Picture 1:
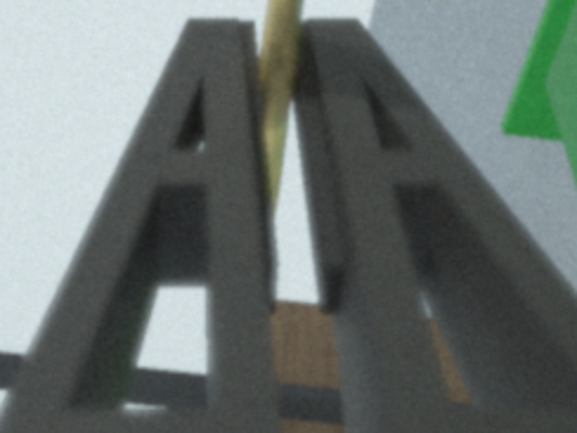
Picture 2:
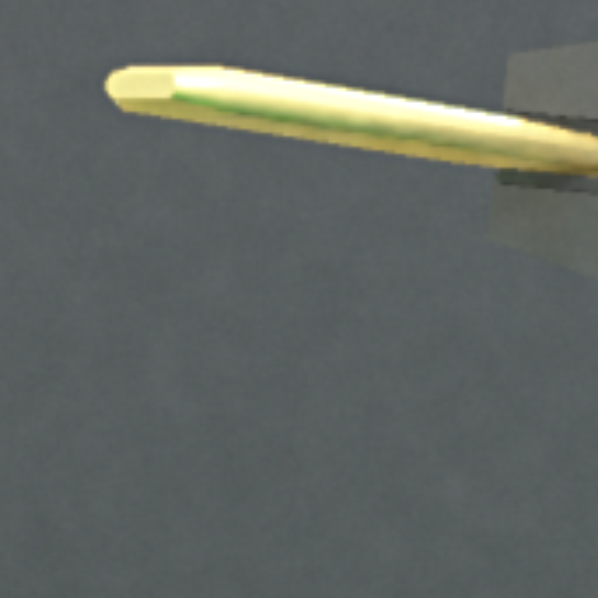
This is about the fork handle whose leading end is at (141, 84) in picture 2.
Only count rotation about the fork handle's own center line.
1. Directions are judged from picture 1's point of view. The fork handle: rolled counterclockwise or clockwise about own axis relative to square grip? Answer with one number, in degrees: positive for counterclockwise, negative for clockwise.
-5
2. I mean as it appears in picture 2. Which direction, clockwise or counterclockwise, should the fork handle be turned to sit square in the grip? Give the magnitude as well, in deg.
5 degrees clockwise
